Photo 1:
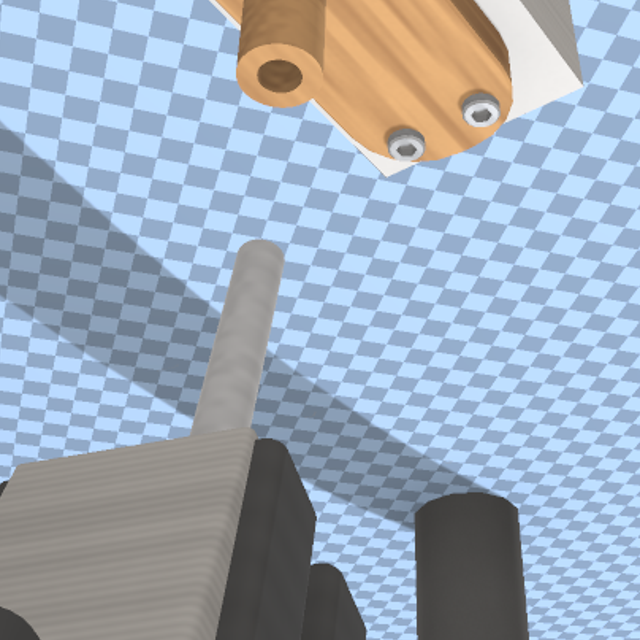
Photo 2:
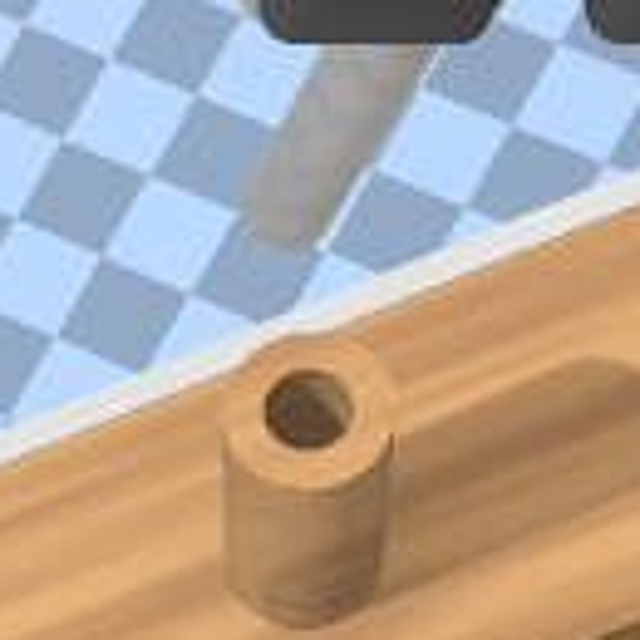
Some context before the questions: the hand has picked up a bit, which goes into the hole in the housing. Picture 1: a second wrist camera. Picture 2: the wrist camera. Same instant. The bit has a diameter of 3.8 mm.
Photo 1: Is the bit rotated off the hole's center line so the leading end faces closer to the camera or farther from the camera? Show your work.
Leading end at (261, 255)
10 mm back along its center line: (241, 339)
If it were straight, that would be at (253, 361)
The difference has a component of 17.8 px closer to the camera
At about 7.79 px/mm, that's 17.8 / 7.79 = 2.3 mm
Its rear end leans asin(2.3 / 10) = 13° that way, so its leading end points farther from the camera
So: farther
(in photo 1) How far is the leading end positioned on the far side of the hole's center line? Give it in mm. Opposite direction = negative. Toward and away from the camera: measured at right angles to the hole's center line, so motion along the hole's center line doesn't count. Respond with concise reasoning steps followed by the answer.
Photo 1: leading end at (261, 255), hole at (279, 76)
Photo 2: leading end at (284, 212), hole at (308, 409)
Let g be the gap along the axis, d the offset away from photo 1's camera, and s the offset to the right in photo 1
s ≈ -0.4 mm
In photo 1 it looks 14.2 mm out along the axis: 0.68 g + 0.73 d = 14.2
In photo 2 it looks -1.2 mm across the axis (right is positive): -0.96 d - 0.28 s = -1.2
Solving: g = 19.4 mm, d = 1.4 mm
So: 1.4
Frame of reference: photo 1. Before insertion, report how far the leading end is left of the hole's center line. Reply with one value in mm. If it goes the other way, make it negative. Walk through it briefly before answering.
Leading end at (261, 255), hole at (279, 76)
Gap along the axis ≈ 19.3 mm
Pushed straight in, it lands at (274, 87)
Its miss has a component of 4.6 px left
Scale that way ≈ 11.34 px/mm
Offset = 4.6 / 11.34 = 0.4 mm
So: 0.4
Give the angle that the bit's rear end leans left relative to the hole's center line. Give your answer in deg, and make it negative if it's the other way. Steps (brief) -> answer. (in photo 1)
Leading end at (261, 255)
10 mm back along its center line: (241, 339)
If it were straight, that would be at (253, 361)
The difference has a component of 13.0 px left
At about 13.89 px/mm, that's 13.0 / 13.89 = 0.9 mm
Its rear end leans asin(0.9 / 10) = 5° that way, so its leading end points right
So: 5
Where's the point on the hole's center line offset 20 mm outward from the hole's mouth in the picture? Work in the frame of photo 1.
(267, 251)
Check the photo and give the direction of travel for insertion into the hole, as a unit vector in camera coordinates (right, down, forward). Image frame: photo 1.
[-0.06, -0.75, 0.66]
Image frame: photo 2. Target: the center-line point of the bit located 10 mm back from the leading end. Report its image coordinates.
(351, 96)
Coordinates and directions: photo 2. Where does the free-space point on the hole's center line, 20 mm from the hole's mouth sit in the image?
(314, 222)
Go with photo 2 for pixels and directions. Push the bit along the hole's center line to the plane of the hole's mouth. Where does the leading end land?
(281, 393)
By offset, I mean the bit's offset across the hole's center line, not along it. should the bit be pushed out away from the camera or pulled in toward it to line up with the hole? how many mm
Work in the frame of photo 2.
pulled in toward the camera, 0.8 mm
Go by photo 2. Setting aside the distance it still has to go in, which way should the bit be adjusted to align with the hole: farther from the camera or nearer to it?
Nearer
